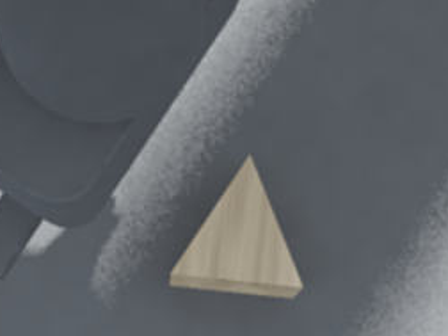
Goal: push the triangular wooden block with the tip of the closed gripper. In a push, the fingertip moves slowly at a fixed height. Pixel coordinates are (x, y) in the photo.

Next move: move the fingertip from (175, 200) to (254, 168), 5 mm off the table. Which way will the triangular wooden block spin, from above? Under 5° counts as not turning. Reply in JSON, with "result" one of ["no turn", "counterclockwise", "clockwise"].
{"result": "clockwise"}
